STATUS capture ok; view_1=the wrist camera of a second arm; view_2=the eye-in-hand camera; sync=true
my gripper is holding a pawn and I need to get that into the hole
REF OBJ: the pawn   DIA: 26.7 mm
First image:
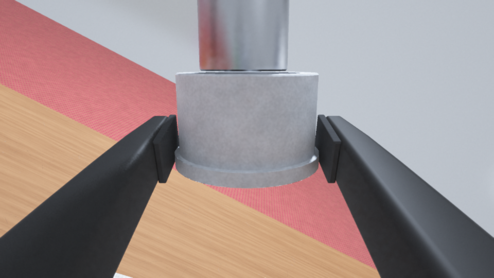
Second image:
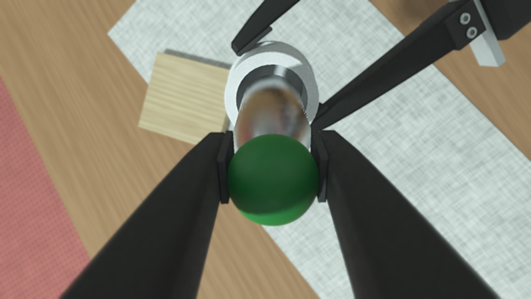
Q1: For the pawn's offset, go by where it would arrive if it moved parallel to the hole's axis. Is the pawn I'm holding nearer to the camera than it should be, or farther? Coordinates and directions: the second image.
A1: It's farther than it should be.
